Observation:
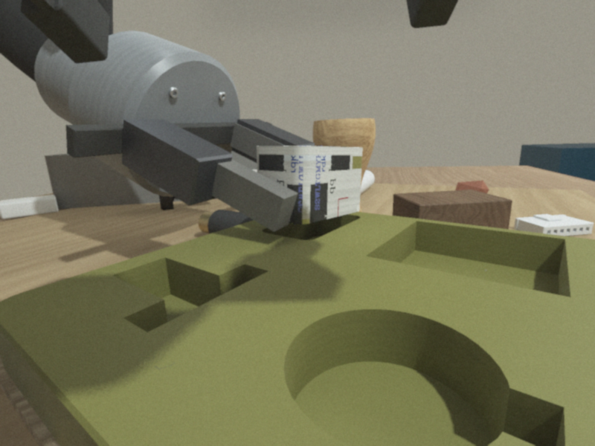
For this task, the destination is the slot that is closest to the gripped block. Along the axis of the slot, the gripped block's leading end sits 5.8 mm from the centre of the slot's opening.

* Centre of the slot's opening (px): (314, 223)
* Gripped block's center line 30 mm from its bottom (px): (312, 148)
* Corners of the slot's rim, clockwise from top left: (257, 231), (316, 210), (364, 216), (310, 241)
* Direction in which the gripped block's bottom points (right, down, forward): [-0.01, 0.98, 0.21]
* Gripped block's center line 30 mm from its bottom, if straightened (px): (309, 148)
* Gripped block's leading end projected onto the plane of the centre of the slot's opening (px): (311, 224)
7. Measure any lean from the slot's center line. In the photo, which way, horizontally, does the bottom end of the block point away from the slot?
Left
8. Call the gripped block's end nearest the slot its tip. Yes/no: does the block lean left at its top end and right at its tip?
no
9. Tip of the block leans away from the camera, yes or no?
No
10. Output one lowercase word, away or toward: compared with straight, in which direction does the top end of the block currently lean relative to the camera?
away
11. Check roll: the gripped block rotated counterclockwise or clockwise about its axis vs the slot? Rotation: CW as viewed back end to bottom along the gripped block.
Clockwise
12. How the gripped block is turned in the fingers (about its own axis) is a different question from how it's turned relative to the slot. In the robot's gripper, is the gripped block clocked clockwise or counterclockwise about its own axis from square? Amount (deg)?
Clockwise, 10°
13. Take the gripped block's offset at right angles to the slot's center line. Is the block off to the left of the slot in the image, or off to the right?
It's off to the left.
